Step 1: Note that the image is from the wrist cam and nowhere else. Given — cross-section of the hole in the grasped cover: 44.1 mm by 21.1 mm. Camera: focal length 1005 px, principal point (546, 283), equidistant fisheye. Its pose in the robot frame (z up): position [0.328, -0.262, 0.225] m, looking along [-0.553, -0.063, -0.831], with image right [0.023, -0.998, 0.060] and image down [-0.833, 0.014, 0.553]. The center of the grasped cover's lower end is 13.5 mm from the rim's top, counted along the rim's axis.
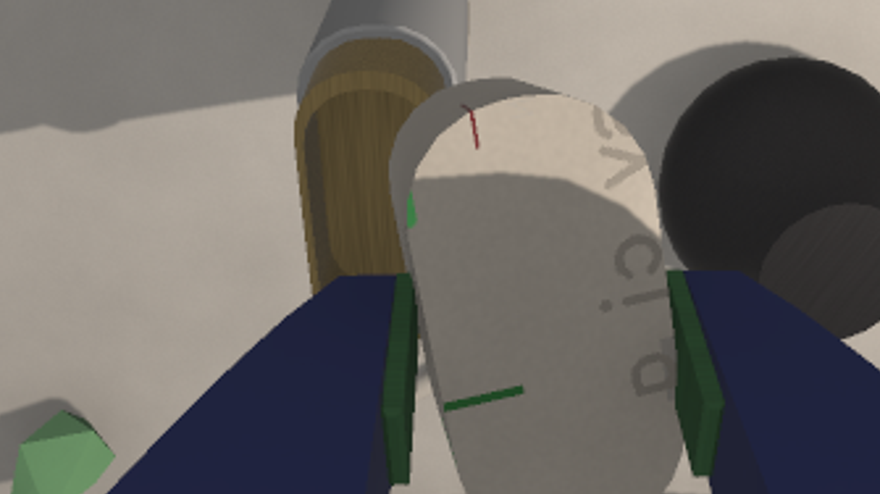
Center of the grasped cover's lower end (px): (506, 269)
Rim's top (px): (374, 218)
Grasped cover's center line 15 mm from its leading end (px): (530, 303)
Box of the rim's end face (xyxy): [294, 71, 448, 345]
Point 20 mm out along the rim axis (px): (359, 303)
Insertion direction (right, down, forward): [-0.06, -0.55, 0.83]
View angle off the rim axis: 30°
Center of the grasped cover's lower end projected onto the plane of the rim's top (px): (503, 214)
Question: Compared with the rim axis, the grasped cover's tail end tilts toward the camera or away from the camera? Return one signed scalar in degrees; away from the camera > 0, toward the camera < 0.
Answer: -19
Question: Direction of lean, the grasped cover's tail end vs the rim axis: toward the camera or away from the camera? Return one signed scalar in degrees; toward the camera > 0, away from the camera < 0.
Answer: 19
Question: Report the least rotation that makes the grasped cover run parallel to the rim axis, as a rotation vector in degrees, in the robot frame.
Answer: [-9, -18, 0]
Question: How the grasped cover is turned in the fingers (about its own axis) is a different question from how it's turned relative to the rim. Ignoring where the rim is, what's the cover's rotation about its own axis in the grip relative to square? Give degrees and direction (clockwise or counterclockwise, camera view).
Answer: 10° counterclockwise
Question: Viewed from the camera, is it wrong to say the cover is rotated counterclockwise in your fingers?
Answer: No
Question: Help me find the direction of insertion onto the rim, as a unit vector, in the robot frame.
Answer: [0.00, 0.00, -1.00]
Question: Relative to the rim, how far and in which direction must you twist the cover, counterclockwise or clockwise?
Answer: Twist it 8° clockwise.
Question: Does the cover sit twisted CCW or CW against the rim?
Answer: It sits twisted 8° CCW.
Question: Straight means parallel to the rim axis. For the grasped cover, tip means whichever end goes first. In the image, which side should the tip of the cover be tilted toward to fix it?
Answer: Right
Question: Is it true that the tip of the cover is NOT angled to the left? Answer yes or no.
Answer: no
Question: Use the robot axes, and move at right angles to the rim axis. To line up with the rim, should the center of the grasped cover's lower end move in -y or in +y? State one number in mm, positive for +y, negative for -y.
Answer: 17
